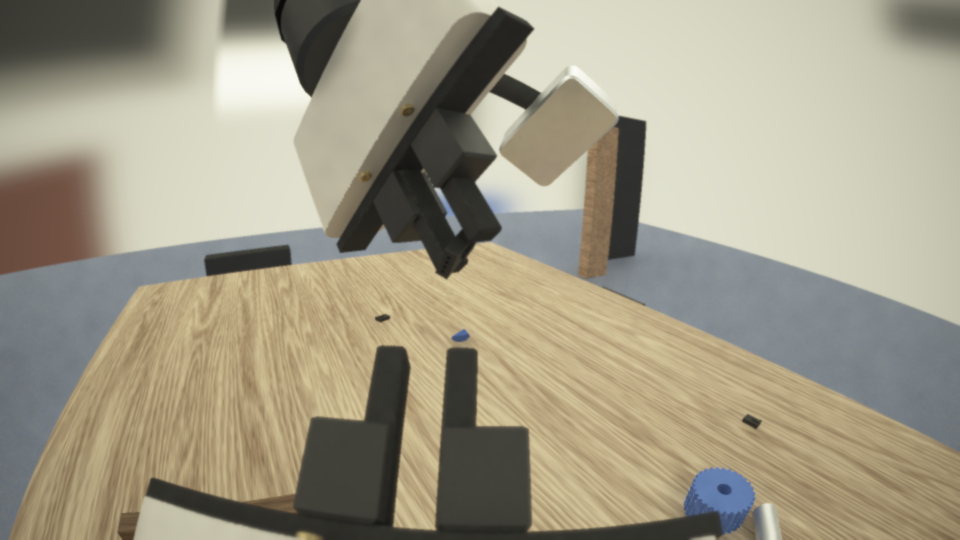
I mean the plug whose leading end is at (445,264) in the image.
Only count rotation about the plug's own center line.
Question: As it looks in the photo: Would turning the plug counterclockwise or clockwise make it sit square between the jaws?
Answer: clockwise
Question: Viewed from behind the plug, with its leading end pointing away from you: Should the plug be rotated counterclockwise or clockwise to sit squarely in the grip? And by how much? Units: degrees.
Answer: counterclockwise, 15°
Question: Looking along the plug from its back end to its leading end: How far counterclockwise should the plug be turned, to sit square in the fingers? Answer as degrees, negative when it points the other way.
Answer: 15
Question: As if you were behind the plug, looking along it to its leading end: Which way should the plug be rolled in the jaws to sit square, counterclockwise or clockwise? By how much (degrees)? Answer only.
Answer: counterclockwise, 15°
